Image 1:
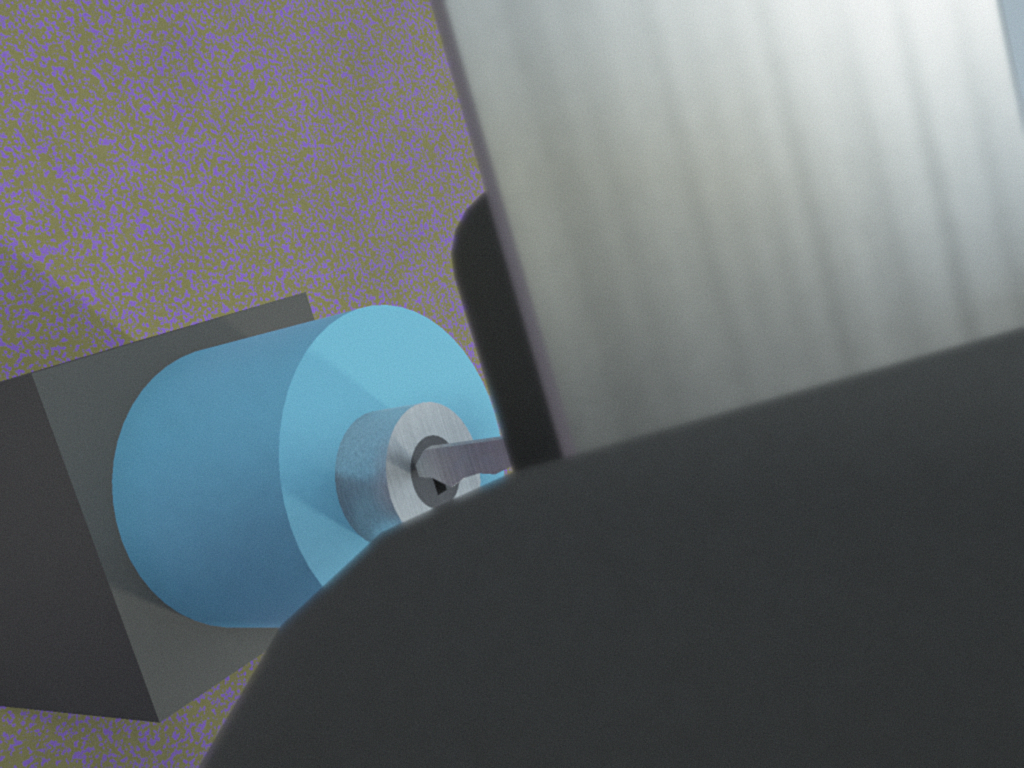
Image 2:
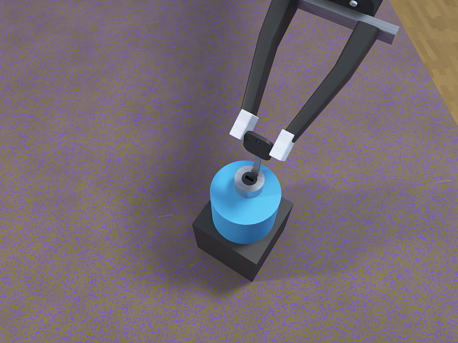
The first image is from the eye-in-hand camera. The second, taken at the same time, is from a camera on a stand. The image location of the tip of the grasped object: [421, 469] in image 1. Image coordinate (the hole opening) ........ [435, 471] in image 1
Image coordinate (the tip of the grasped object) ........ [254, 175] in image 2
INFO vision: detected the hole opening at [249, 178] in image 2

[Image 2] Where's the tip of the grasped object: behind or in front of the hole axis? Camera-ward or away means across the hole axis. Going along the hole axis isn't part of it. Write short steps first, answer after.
Image 2: tip at [254, 175], hole at [249, 178]
Image 1: tip at [421, 469], hole at [435, 471]
Let g be the gap along the axis, d the offset away from image 2's camera, and s the offset to the right in image 2
s ≈ 3.9 mm
In image 2 it looks 3.2 mm out along the axis: 0.47 g + 0.88 d - 0.01 s = 3.2
In image 1 it looks -2.5 mm out along the axis: 0.75 g - 0.49 d - 0.44 s = -2.5
Solving: g = 1.0 mm, d = 3.1 mm
=> behind
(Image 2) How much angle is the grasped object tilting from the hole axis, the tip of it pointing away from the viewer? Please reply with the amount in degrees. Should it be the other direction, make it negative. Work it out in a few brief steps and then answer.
If it were straight, the grasped object would be seen about 29° from end-on
It's seen about 29° from end-on
Its back end leans 29 - 29 = 0°
=> 0
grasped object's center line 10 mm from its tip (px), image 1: [464, 463]
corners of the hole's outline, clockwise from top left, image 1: [424, 453], [433, 448], [446, 489], [437, 495]
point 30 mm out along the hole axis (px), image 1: [574, 455]
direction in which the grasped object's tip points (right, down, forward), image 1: [-0.80, 0.14, 0.59]
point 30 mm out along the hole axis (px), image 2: [251, 160]
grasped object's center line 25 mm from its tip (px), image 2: [256, 159]
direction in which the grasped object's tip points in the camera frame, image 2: [0.00, 0.49, 0.87]
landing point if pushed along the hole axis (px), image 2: [254, 175]
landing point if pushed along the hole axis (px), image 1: [416, 469]
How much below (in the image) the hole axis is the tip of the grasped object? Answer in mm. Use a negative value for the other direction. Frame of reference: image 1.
-0.8
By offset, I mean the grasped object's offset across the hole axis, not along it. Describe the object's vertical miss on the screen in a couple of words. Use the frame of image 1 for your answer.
Too far up
